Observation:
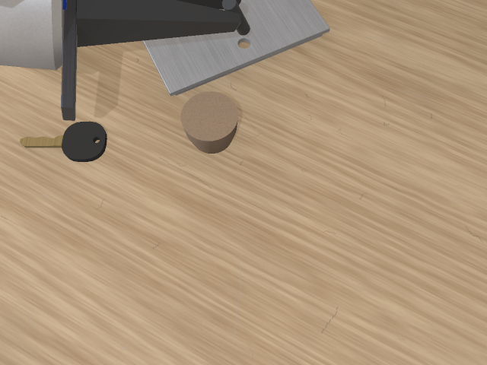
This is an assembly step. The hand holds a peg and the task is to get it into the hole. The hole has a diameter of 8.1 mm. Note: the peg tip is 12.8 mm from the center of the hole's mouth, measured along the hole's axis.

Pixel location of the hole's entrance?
(244, 43)
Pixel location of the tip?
(243, 29)
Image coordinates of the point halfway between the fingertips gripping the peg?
(238, 12)
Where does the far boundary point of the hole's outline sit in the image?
(244, 38)
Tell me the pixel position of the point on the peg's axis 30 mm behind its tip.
(230, 4)
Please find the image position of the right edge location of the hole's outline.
(250, 43)
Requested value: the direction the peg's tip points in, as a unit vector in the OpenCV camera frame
[0.25, 0.13, 0.96]
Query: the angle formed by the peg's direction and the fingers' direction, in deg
57 degrees
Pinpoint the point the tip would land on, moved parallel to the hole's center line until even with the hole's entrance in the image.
(243, 43)
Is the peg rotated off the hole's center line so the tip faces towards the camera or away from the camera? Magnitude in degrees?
away, 15 degrees
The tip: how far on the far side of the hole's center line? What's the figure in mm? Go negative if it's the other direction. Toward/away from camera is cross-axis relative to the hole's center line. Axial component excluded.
0
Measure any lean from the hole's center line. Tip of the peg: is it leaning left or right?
Right.
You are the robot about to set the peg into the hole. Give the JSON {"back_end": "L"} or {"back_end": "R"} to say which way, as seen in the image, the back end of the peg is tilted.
{"back_end": "L"}
